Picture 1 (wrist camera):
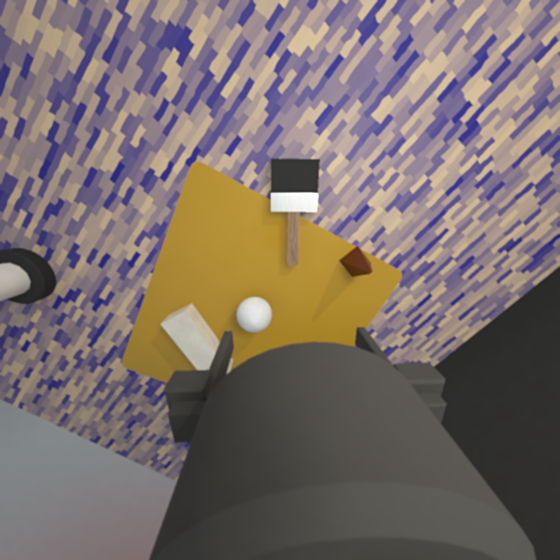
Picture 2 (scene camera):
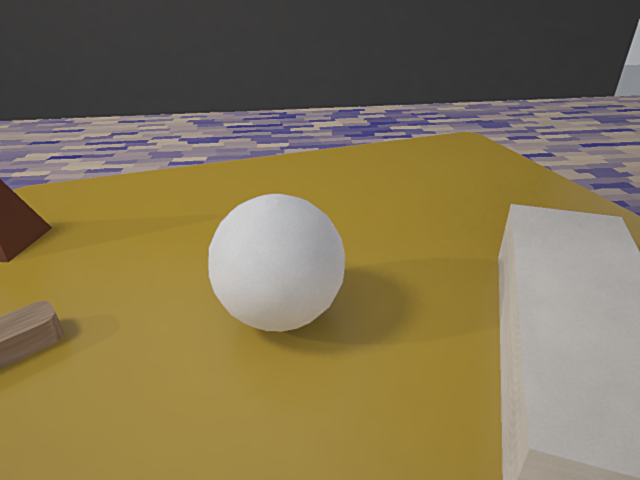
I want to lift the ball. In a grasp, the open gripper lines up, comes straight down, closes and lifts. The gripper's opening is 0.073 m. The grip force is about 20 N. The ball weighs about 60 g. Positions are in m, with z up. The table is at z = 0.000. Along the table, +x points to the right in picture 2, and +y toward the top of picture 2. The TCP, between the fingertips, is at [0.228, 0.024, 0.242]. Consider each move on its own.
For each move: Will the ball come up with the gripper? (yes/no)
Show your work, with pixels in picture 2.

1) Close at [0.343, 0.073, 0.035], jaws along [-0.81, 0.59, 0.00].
Open fingertips: [254, 206] and [381, 250]
Their height above the table: 0.035 m
Way in: clear.
The fingers overlap it by 0.016 m from their tips.
They meet a corner or a slope.
That's too steep for friction to hold.
Answer: no

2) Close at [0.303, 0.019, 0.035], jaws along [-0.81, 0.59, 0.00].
Open fingertips: [136, 273] and [274, 352]
Their height above the table: 0.035 m
Way in: clear.
Between the pads: nothing. They close 0.010 m to the side of it.
Answer: no
